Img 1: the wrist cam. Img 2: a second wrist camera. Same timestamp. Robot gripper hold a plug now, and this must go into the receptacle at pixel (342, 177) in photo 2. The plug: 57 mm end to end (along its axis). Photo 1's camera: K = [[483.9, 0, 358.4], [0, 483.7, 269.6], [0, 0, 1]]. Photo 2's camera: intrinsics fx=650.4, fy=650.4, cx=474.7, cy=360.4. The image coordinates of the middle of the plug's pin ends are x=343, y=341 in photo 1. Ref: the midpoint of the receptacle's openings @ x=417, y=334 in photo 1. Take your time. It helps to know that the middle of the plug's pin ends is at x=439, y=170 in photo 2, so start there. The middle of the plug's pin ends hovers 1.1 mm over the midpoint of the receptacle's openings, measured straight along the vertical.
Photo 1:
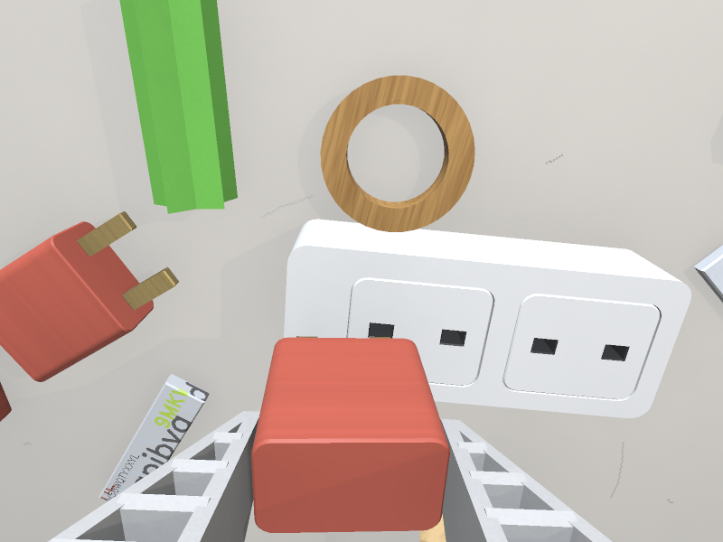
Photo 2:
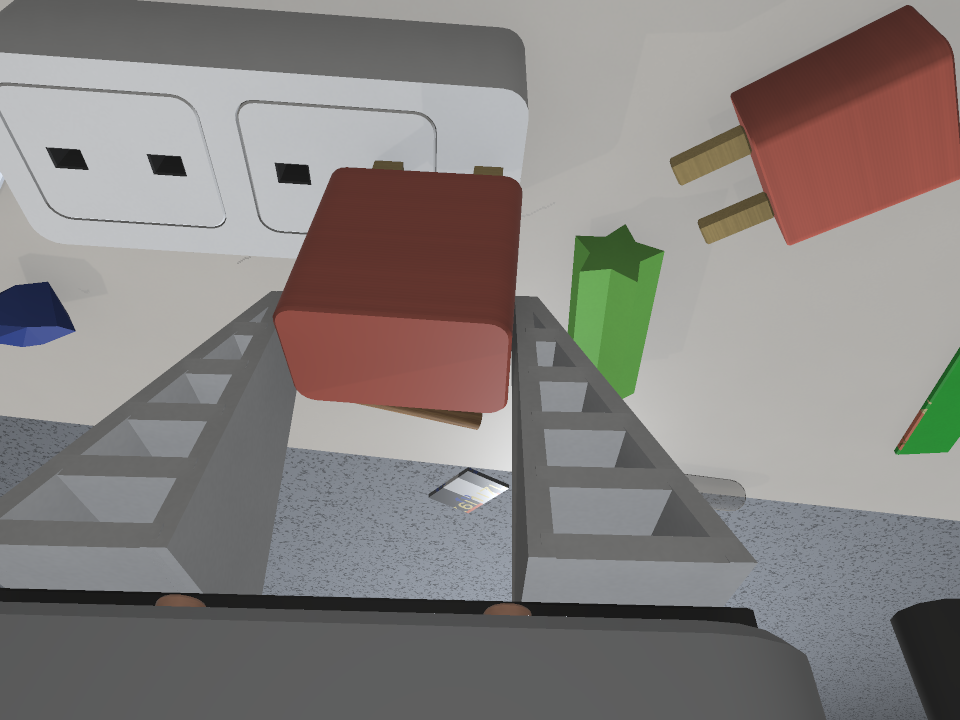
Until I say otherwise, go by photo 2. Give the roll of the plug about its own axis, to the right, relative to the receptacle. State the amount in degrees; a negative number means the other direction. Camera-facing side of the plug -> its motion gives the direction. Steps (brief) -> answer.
Across its tip, its midline runs from x=376, y=167 to x=503, y=174
Matched to the receptacle, that would run from x=376, y=163 to x=502, y=177
So it's rolled about 3° to the left
So: -3
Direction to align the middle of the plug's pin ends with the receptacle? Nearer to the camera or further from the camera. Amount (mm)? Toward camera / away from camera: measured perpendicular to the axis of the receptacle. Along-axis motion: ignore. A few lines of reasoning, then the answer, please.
Photo 2: tip at x=439, y=170, receptacle at x=342, y=177
Photo 1: tip at x=343, y=341, receptacle at x=417, y=334
Let g be the gap along the axis, d the offset away from photo 2's camera, and s the offset to the right in photo 2
s ≈ 20.7 mm
In photo 2 it looks -8.1 mm out along the axis: 0.58 g + 0.81 d - 0.09 s = -8.1
In photo 1 it looks -2.2 mm out along the axis: 0.48 g - 0.76 d - 0.44 s = -2.2
Solving: g = 1.0 mm, d = -8.4 mm
So: further, 8.4 mm
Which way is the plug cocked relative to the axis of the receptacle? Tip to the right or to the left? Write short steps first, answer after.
Tip at x=439, y=170
50 mm back along its center line: x=402, y=333
If it were straight, that would be at x=421, y=334
The difference has a component of 18.9 px to the left
At about 5.86 px/mm, that's 18.9 / 5.86 = 3.2 mm
Its rear end leans asin(3.2 / 50) = 4° that way, so its tip points to the right
So: right
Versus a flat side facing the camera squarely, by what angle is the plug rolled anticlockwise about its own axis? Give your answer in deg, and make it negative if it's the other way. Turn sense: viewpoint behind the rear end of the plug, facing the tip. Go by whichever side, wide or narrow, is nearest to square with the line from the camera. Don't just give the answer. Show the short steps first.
Across its tip, its midline runs from x=376, y=167 to x=503, y=174
Square to the camera, that would run from x=376, y=154 to x=500, y=186
So it's rolled about 13° anticlockwise
So: +13
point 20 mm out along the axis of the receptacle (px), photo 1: x=424, y=370
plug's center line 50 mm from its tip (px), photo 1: x=349, y=461
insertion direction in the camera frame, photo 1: [0.01, -0.35, 0.94]
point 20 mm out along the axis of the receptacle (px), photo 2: x=326, y=232
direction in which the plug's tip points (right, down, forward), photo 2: [0.09, -0.75, 0.66]
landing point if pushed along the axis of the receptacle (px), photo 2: x=439, y=167
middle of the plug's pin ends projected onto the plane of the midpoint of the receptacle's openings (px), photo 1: x=343, y=340
